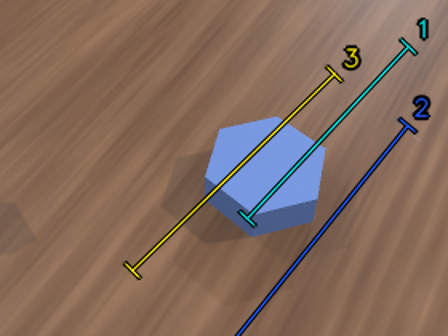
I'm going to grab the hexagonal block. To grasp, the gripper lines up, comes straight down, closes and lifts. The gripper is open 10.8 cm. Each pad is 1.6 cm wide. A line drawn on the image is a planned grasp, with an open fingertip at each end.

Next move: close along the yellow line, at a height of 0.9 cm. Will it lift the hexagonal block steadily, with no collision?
Yes.
